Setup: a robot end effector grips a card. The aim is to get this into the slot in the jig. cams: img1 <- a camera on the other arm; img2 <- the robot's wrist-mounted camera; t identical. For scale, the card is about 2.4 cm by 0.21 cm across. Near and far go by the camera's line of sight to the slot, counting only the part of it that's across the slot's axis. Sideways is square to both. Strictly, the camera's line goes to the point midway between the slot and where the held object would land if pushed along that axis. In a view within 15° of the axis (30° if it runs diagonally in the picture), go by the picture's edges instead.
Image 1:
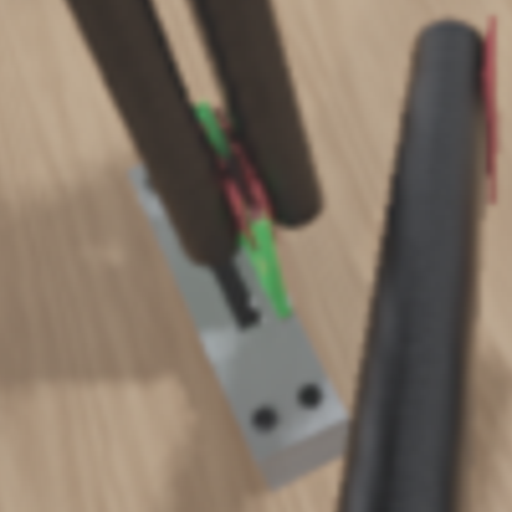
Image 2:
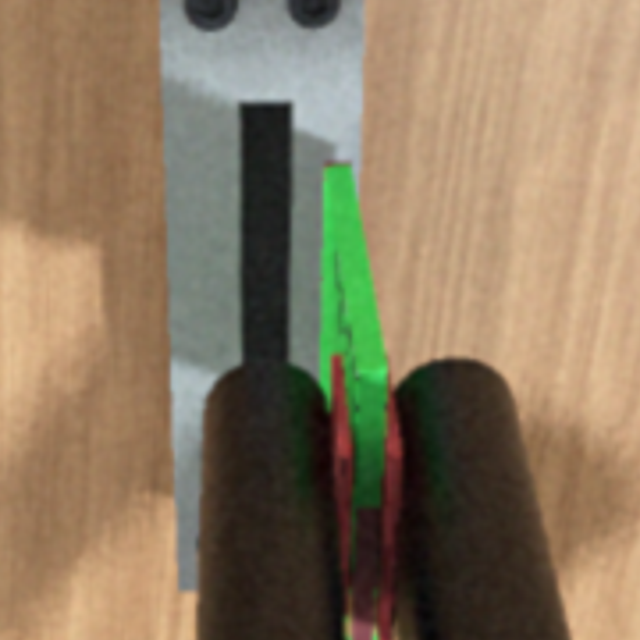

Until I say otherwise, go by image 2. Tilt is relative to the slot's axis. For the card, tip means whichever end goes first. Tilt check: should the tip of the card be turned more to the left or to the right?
right
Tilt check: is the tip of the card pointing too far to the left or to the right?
left
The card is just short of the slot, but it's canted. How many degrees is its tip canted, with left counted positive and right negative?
+2°
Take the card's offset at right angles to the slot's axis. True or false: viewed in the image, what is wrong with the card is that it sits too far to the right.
True
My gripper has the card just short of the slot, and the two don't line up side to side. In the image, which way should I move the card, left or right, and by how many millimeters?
Left, 5.4 mm
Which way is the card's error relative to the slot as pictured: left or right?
Right
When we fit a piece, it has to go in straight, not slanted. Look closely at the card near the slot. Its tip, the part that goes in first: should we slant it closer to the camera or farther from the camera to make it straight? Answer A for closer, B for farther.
B
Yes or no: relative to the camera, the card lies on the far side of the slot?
Yes
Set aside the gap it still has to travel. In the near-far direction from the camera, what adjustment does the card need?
Move it nearer the camera.
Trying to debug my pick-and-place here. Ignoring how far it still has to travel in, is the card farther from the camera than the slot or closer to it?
Farther
